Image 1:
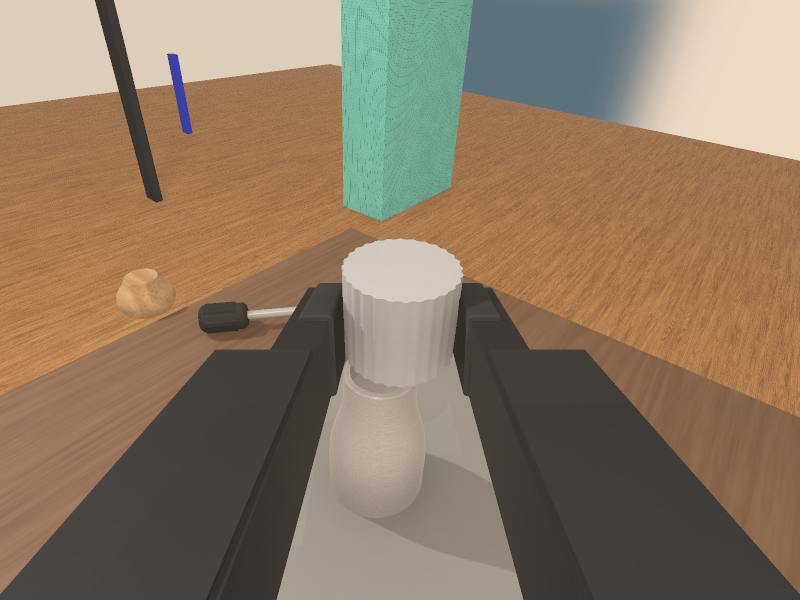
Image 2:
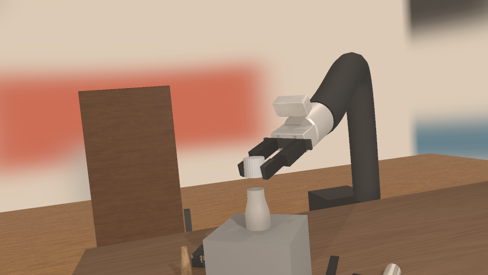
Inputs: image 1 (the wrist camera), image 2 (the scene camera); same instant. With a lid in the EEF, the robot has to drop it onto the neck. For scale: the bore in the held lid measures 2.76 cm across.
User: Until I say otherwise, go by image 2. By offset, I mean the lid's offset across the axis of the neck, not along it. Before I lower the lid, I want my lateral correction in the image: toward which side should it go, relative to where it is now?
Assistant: The left.
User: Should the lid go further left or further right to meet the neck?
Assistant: left
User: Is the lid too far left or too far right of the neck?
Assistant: right
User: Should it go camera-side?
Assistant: Yes.
